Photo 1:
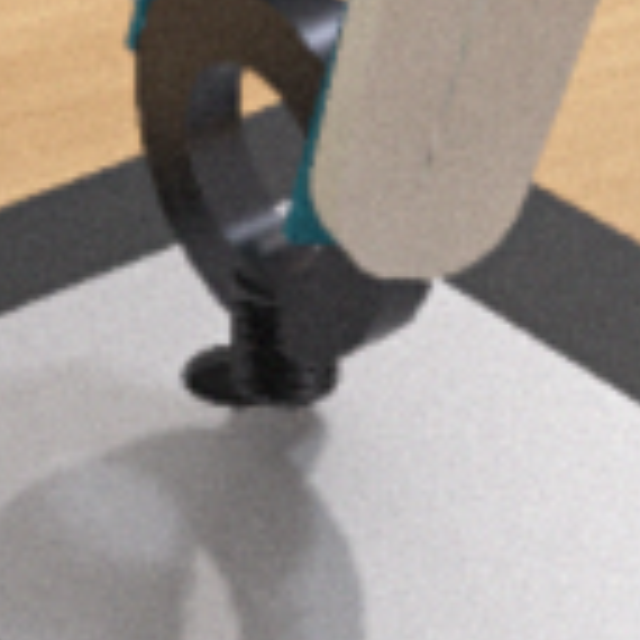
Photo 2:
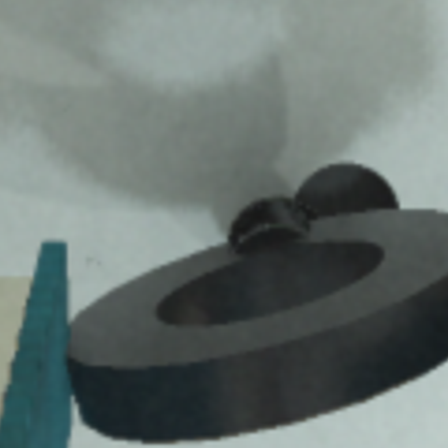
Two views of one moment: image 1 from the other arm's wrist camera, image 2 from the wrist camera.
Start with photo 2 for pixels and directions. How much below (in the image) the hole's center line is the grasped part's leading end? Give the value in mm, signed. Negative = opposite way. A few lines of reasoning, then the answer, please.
Tip at (278, 246), hole at (345, 217)
Gap along the axis ≈ 3.0 mm
Pushed straight in, it lands at (278, 238)
Its miss has a component of 20.4 px toward the bottom of the picture
Scale that way ≈ 10.39 px/mm
Offset = 20.4 / 10.39 = 2.0 mm
Final answer: 2.0
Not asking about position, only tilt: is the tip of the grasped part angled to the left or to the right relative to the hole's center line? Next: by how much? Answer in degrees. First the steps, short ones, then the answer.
Tip at (278, 246)
30 mm back along its center line: (279, 342)
If it were straight, that would be at (283, 346)
The difference has a component of 4.7 px to the left
At about 12.85 px/mm, that's 4.7 / 12.85 = 0.4 mm
Its rear end leans asin(0.4 / 30) = 1° that way, so its tip points to the right
Final answer: 1 deg right
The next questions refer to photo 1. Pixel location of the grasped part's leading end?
(286, 378)
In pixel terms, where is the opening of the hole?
(238, 374)
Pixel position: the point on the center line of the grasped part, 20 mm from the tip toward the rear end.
(281, 188)
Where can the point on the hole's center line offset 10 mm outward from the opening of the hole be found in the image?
(236, 282)
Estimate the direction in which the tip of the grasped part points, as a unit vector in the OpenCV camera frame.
[0.05, 0.90, 0.44]
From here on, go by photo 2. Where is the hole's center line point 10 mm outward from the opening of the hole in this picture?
(351, 244)
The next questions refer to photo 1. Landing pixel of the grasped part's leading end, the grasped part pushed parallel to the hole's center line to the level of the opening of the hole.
(286, 406)
